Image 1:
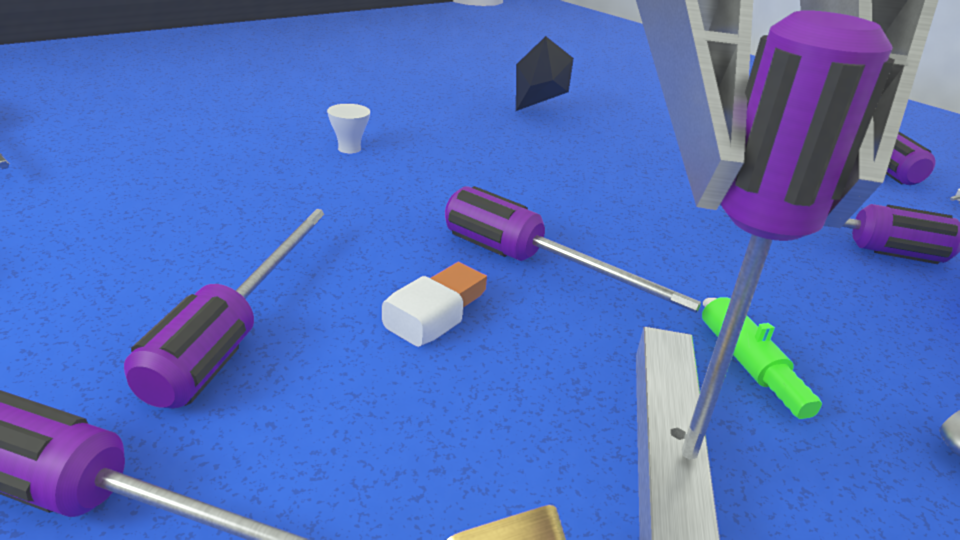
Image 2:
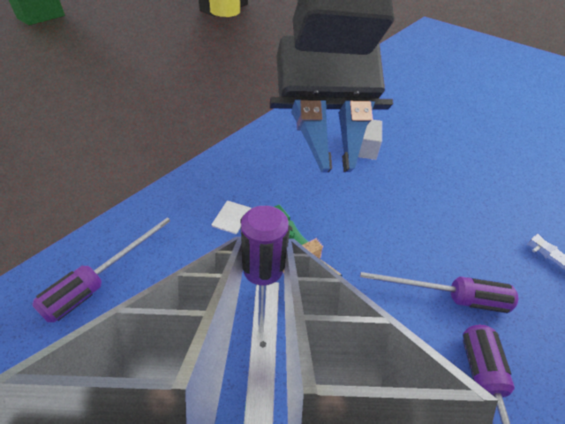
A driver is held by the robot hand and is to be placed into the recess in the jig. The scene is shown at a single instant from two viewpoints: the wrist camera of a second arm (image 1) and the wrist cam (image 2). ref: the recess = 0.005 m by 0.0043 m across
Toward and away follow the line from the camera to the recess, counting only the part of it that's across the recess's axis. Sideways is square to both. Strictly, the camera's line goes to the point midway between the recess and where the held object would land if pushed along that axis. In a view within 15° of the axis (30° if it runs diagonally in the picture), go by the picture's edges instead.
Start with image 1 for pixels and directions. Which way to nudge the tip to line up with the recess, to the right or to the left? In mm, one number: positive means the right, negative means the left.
-4.3
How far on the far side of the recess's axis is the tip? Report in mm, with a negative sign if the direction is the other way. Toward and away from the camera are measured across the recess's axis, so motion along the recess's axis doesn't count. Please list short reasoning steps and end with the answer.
Image 1: tip at [689, 454], recess at [678, 433]
Image 2: tip at [260, 330], recess at [263, 344]
Let g be the gap along the axis, d the offset away from image 1's camera, and s the offset to the right in image 1
s ≈ 4.3 mm
In image 1 it looks -4.1 mm out along the axis: 0.75 g + 0.67 d - 0.01 s = -4.1
In image 2 it looks 8.5 mm out along the axis: 0.39 g - 0.87 d + 0.3 s = 8.5
Solving: g = 1.4 mm, d = -7.6 mm
Final answer: -7.6
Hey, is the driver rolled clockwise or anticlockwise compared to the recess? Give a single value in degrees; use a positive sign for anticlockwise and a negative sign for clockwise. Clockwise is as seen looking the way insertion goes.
1
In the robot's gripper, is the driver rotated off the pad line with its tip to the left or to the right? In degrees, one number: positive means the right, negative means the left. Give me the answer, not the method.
1
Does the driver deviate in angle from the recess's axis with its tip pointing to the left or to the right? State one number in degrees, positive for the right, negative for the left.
1
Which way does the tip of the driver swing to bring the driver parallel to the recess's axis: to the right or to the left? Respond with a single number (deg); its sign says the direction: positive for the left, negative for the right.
1
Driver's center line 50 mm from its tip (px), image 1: [740, 300]
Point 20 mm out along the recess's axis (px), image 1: [696, 379]
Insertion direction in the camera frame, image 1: [-0.08, 0.84, 0.54]
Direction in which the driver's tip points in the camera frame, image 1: [-0.07, 0.84, 0.53]
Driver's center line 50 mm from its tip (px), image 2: [262, 291]
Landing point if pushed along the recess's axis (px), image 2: [260, 331]
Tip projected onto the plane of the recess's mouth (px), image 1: [687, 458]
